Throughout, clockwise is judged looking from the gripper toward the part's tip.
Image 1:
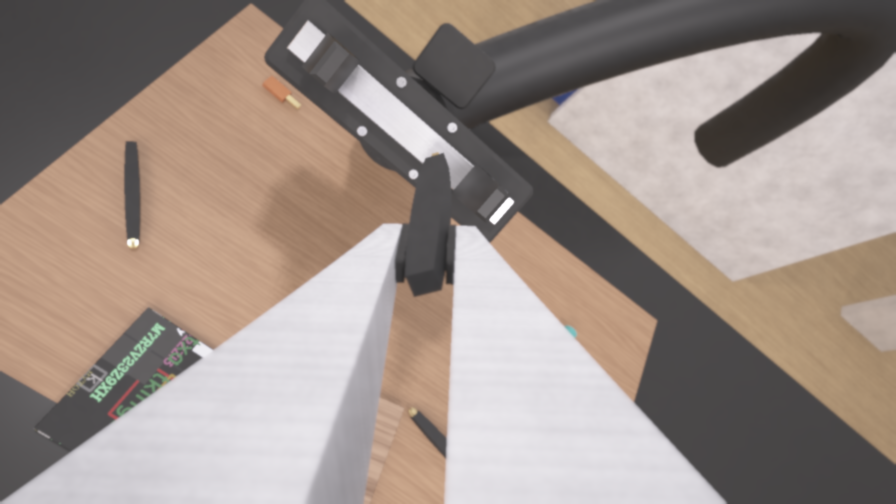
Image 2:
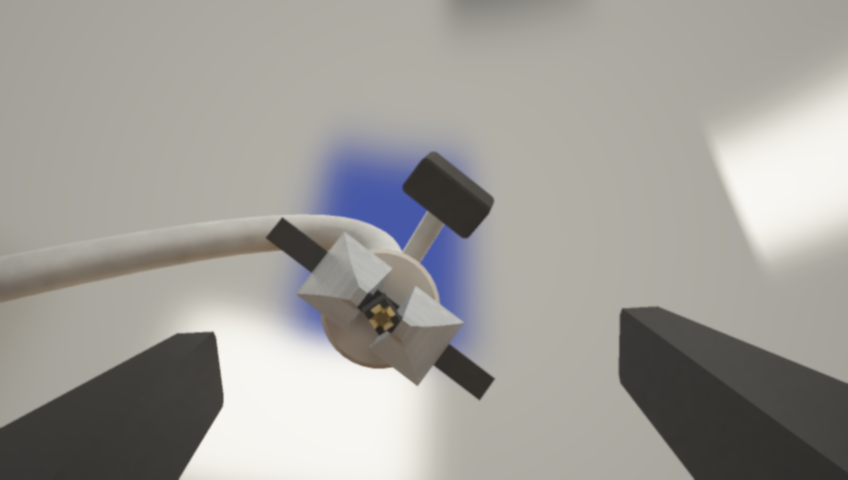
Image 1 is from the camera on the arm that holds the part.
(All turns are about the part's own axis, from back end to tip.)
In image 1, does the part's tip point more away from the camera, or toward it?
away

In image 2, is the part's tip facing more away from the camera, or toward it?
toward

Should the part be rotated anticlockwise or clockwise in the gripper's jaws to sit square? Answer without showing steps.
clockwise
